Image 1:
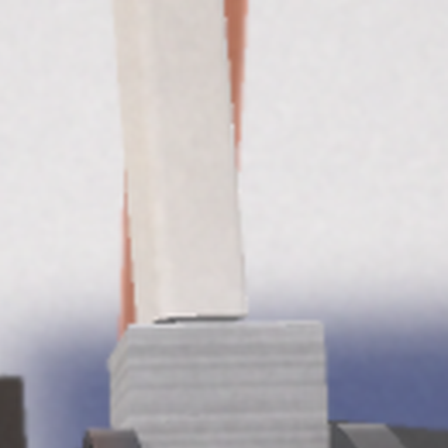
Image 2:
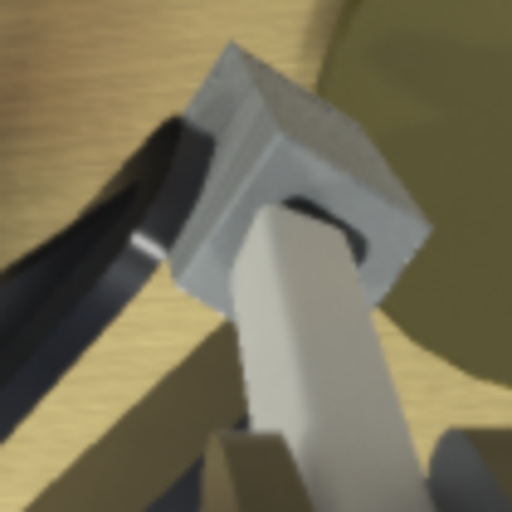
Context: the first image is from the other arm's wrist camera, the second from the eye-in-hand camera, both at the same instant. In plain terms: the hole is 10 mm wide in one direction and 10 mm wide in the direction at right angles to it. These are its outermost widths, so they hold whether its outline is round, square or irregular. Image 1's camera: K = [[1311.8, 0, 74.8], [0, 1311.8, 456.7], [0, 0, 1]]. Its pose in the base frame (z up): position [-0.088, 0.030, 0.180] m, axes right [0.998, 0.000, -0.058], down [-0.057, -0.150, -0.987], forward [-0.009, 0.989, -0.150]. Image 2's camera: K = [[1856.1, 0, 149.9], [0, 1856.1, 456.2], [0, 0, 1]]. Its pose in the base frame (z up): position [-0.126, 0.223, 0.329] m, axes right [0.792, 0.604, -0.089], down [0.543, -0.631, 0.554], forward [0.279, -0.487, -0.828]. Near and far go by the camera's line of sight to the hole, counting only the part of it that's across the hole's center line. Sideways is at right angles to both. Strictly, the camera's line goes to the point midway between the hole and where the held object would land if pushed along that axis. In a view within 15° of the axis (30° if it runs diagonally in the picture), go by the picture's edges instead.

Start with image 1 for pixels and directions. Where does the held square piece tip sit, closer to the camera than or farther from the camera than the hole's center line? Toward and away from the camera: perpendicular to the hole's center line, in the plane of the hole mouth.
closer
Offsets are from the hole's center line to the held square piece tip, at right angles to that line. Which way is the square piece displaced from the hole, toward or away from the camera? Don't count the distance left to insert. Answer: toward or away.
toward
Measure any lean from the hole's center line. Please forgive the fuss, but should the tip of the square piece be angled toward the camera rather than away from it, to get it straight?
Yes
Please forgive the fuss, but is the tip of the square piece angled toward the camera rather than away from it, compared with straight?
No
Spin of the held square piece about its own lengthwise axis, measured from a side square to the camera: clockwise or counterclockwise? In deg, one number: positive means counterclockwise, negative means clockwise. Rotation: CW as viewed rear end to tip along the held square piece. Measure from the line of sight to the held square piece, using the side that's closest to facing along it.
20.6
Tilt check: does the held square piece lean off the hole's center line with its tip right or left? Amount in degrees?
right, 2.4°
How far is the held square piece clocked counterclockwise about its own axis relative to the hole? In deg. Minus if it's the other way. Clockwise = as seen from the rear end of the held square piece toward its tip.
11.0
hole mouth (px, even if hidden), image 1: (209, 338)
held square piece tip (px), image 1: (192, 323)
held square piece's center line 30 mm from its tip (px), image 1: (167, 15)
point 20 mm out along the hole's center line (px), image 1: (201, 136)
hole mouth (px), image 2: (304, 258)
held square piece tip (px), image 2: (288, 259)
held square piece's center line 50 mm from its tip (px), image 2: (342, 491)
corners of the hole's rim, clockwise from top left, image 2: (291, 188), (377, 242), (316, 326), (231, 274)
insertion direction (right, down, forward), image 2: [-0.07, -0.41, 0.91]
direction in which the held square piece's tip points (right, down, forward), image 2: [-0.01, -0.42, 0.91]
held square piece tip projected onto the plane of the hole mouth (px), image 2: (285, 254)
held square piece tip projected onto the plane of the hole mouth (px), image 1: (192, 337)
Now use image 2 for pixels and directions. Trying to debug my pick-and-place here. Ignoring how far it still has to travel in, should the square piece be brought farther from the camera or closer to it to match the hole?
Farther
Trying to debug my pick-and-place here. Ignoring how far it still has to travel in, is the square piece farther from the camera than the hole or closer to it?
Closer
